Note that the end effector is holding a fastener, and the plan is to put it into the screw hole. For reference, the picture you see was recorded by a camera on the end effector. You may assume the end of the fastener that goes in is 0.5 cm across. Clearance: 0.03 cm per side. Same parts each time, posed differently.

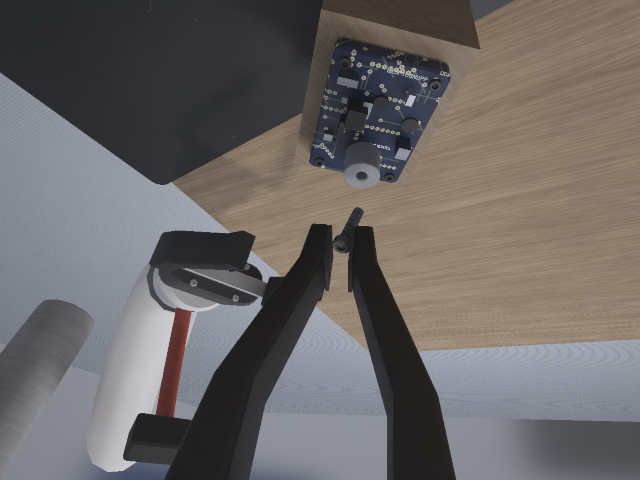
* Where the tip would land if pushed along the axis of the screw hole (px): (361, 170)

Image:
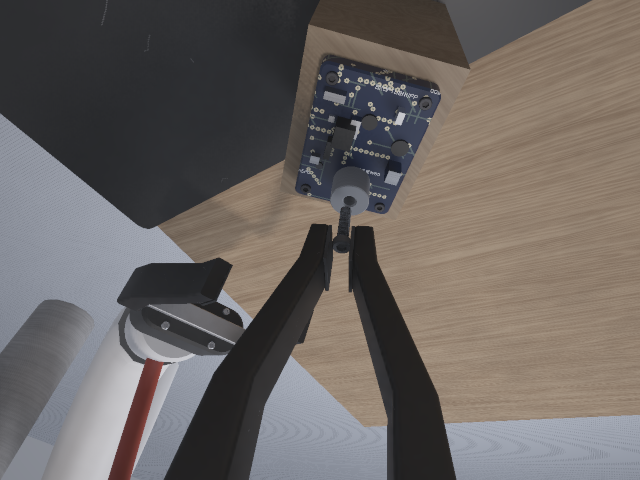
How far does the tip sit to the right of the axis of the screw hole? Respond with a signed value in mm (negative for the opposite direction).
-1.1
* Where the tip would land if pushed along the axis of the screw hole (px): (346, 202)

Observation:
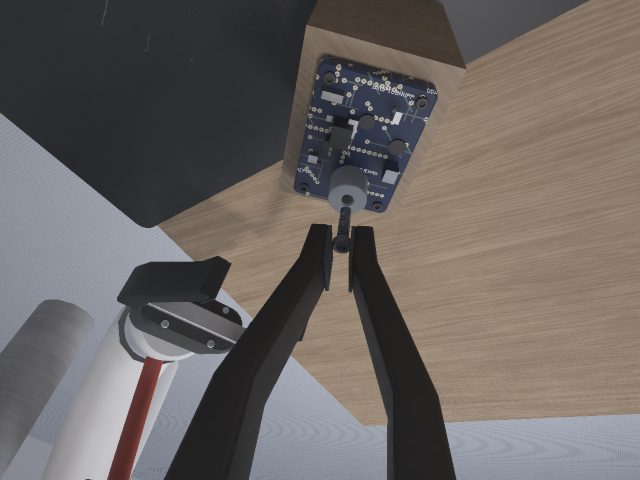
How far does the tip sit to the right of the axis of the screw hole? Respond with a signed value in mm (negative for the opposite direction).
0.0
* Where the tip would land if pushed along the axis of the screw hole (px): (347, 200)

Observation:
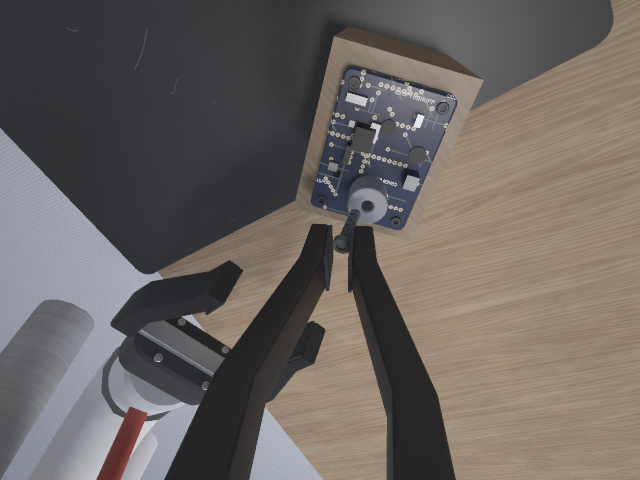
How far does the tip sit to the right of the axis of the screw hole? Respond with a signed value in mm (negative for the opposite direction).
-4.9
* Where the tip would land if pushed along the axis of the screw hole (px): (356, 209)

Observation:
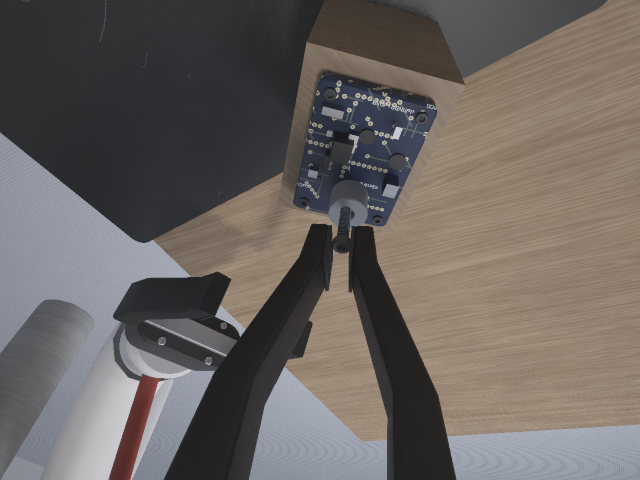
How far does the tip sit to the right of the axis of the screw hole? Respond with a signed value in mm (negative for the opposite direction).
-1.0
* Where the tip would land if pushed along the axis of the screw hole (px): (346, 207)

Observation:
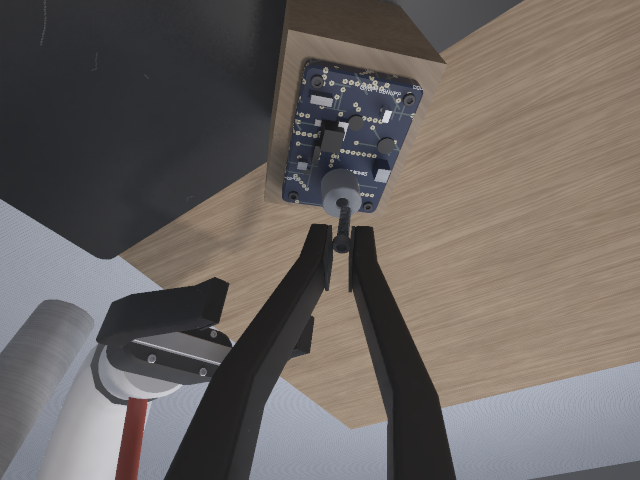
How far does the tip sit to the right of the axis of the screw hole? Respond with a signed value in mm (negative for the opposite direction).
1.2
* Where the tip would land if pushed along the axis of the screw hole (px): (344, 204)

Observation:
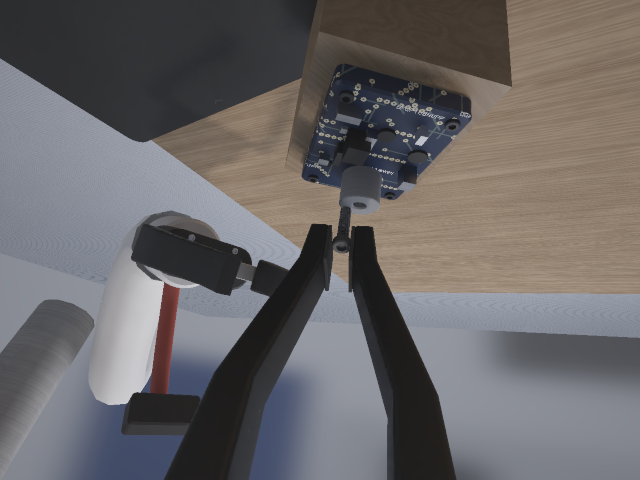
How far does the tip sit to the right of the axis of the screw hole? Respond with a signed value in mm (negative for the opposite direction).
-5.6
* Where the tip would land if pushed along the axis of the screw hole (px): (346, 208)

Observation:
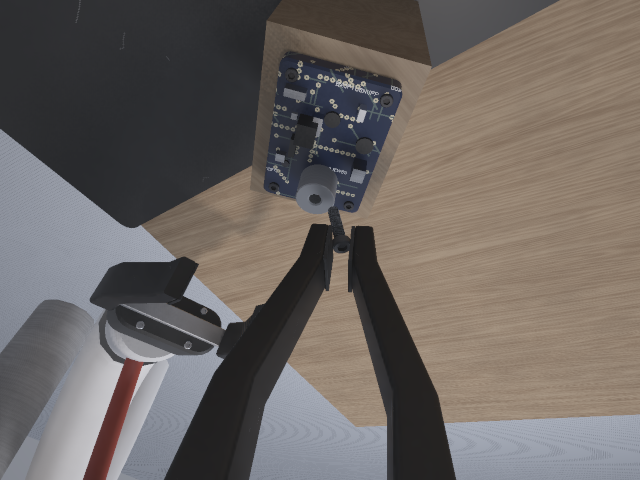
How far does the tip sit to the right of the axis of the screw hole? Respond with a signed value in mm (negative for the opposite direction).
8.9
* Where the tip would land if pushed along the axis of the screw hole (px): (333, 204)
